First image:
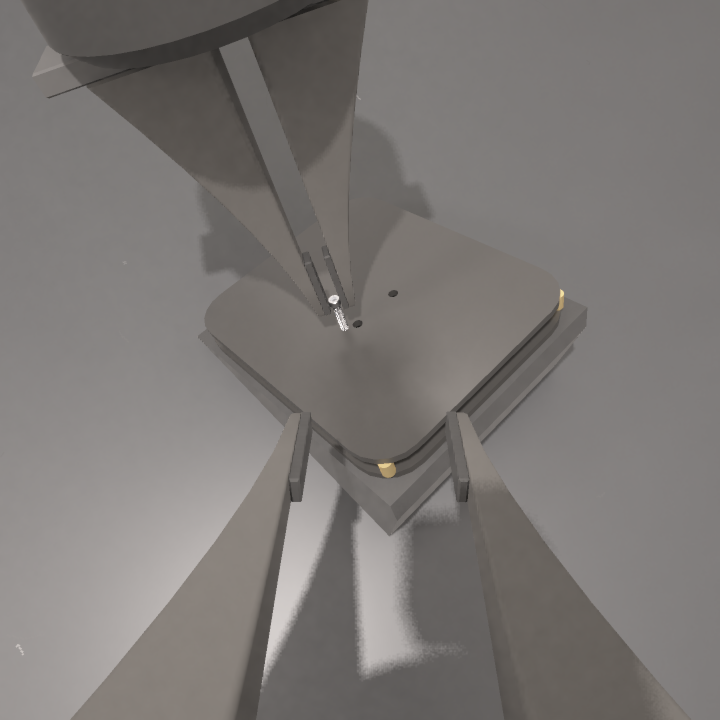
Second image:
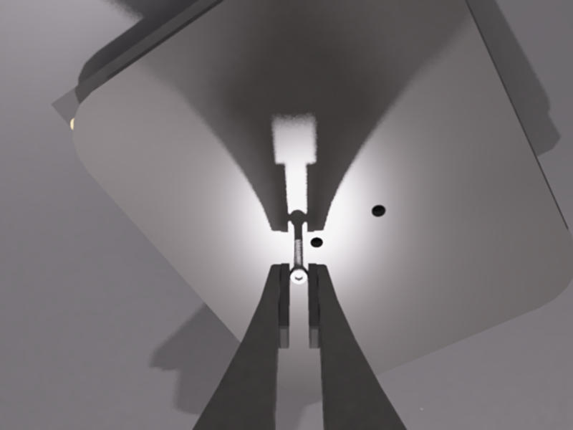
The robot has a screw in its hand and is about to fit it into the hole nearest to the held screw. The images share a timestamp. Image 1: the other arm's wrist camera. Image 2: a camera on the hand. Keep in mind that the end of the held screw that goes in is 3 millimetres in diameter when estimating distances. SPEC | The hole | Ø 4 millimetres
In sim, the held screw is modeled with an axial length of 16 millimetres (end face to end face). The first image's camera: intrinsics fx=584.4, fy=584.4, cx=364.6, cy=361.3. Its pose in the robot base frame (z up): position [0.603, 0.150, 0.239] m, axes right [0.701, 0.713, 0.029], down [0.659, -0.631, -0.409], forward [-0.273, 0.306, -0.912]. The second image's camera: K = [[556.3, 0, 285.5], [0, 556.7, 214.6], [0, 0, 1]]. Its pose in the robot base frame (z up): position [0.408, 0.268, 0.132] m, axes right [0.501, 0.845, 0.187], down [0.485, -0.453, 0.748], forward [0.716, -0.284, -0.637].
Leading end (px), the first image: x=345, y=328
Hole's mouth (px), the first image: x=357, y=323
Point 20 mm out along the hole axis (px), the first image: x=343, y=286
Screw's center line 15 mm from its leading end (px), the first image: x=334, y=300
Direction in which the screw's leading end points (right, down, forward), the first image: [0.24, 0.63, 0.74]
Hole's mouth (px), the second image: x=316, y=242
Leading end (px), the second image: x=298, y=243
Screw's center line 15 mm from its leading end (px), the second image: x=298, y=275
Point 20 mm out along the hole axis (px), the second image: x=319, y=285
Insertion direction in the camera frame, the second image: [0.02, -0.51, 0.86]
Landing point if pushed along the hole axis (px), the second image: x=298, y=243
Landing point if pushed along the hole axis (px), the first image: x=345, y=328

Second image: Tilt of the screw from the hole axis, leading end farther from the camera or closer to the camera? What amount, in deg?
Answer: 0.0 degrees

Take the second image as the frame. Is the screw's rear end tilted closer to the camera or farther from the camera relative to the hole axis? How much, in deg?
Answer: 0.0 degrees

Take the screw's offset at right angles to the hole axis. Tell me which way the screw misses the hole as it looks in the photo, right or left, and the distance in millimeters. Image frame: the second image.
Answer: Left, 5.1 millimeters

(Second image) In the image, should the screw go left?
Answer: No

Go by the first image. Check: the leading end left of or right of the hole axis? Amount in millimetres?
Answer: Left, 5.1 mm
